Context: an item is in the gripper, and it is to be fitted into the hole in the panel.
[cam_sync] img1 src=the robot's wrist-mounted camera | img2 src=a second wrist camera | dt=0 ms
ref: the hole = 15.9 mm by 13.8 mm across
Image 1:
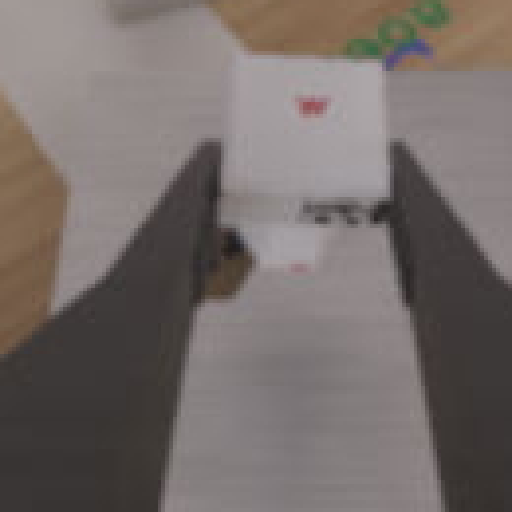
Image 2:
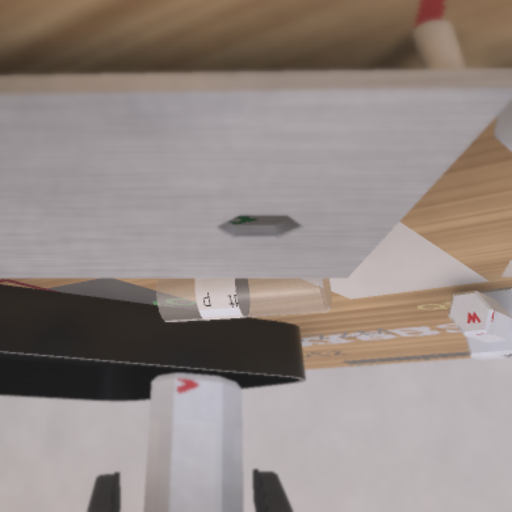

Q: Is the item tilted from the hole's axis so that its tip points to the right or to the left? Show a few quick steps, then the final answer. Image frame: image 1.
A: Tip at x=287, y=231
20 mm back along its center line: x=299, y=158
If it were straight, that would be at x=289, y=155
The difference has a component of 10.3 px to the right
At about 8.01 px/mm, that's 10.3 / 8.01 = 1.3 mm
Its back end leans asin(1.3 / 20) = 4° that way, so its tip points to the left
=> Left
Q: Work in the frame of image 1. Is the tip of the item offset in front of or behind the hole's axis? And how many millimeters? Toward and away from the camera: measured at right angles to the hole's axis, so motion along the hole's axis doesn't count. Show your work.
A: Image 1: tip at x=287, y=231, hole at x=208, y=260
Image 2: tip at x=197, y=379, hole at x=259, y=227
Let g be the gap along the axis, d the offset away from image 1's camera, and s the offset to the right in image 1
s ≈ 12.1 mm
In image 1 it looks 2.4 mm out along the axis: 0.44 g + 0.89 d - 0.08 s = 2.4
In image 2 it looks 21.6 mm out along the axis: 0.96 g + 0.28 d - 0.02 s = 21.6
Solving: g = 25.3 mm, d = -8.7 mm
=> In front, 8.7 mm
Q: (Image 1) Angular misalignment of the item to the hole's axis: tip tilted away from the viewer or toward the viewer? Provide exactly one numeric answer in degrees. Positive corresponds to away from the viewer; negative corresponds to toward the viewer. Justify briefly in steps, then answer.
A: If it were straight, the item would be seen about 28° from end-on
It's seen about 27° from end-on
Its back end leans 28 - 27 = 1° toward the viewer, so its tip points away from the viewer
=> 1
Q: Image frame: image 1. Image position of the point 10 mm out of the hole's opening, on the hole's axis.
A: x=205, y=232
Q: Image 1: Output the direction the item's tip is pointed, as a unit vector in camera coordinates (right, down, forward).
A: [-0.09, 0.63, 0.77]
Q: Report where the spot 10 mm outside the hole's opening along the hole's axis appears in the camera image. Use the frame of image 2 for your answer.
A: x=264, y=284
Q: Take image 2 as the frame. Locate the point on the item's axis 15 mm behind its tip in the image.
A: x=193, y=502
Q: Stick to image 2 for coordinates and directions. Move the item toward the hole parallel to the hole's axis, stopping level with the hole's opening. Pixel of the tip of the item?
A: x=191, y=214
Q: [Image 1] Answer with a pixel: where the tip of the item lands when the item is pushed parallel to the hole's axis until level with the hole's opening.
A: x=285, y=306
